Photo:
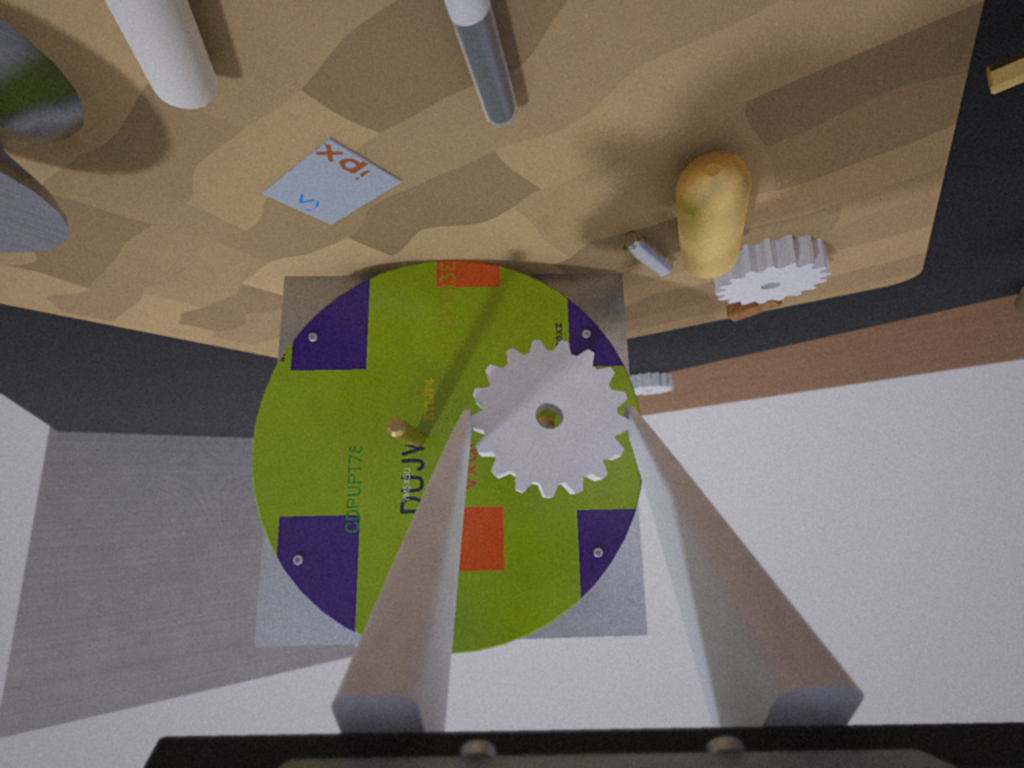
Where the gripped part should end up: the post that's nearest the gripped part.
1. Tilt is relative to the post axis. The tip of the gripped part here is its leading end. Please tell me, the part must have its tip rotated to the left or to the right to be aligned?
To the left.
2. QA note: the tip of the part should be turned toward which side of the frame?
Left
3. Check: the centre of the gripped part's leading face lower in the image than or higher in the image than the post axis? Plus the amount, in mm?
0.0 mm
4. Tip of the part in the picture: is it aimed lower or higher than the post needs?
lower
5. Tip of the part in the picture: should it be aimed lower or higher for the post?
higher
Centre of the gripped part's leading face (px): (547, 422)
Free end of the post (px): (545, 424)
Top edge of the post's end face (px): (545, 418)
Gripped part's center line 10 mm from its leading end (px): (548, 417)
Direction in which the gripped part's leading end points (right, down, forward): [0.01, 0.24, 0.97]
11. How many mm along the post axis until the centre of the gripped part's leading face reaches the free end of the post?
Hard to tell when looking along the axis: probably 2 to 21 mm. A look from the side would help.
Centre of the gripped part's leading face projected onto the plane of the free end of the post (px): (545, 424)
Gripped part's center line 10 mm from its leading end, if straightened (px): (550, 418)
